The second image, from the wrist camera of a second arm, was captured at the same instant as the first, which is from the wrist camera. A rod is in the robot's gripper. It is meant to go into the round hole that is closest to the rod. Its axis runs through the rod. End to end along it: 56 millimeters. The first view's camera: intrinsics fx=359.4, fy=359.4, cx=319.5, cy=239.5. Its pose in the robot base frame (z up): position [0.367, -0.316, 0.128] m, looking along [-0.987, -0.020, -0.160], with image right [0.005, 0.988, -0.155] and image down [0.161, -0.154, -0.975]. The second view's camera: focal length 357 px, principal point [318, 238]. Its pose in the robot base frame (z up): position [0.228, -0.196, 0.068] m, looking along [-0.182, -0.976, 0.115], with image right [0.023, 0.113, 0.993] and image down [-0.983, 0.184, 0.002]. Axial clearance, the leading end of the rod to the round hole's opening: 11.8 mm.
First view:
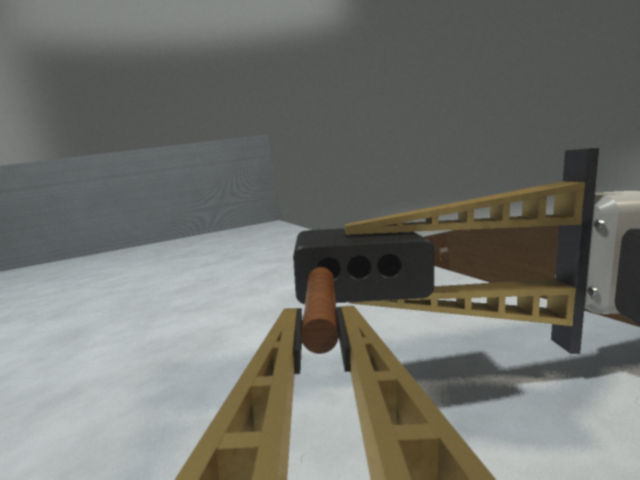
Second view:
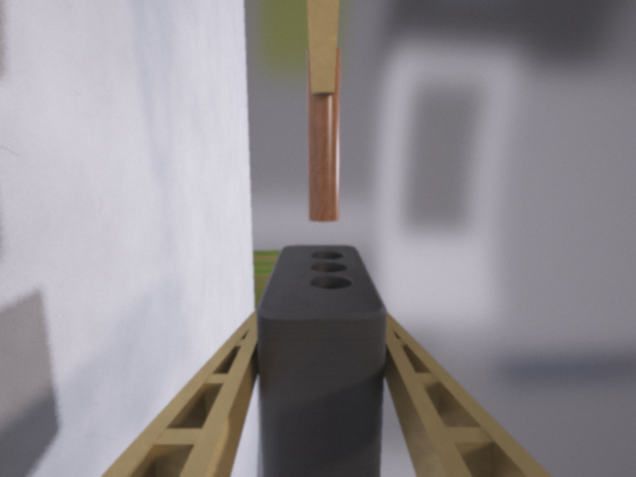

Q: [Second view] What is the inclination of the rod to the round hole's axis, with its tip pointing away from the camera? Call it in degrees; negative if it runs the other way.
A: -2
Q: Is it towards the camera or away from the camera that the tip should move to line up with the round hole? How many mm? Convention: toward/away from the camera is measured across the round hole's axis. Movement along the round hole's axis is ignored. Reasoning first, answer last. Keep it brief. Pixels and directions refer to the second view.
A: The second view: tip at [323, 220], round hole at [327, 254]
The first view: tip at [321, 279], round hole at [328, 269]
Let g be the gap along the axis, d the offset away from the second view's camera, and s the offset to the right in the second view
s ≈ -1.3 mm
In the second view it looks 12.4 mm out along the axis: 0.97 g + 0.25 d = 12.4
In the first view it looks -4.3 mm across the axis (right is positive): -0.99 d + 0.17 s = -4.3
Solving: g = 11.7 mm, d = 4.1 mm
Answer: Towards, 4.1 mm
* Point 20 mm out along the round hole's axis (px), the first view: [331, 281]
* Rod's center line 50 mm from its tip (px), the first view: [319, 327]
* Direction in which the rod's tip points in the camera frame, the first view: [0.01, -0.19, 0.98]
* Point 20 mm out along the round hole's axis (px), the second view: [327, 198]
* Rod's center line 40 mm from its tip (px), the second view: [323, 102]
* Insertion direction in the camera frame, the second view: [0.00, 0.98, 0.20]
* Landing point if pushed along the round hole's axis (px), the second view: [323, 252]
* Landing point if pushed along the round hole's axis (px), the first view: [320, 272]
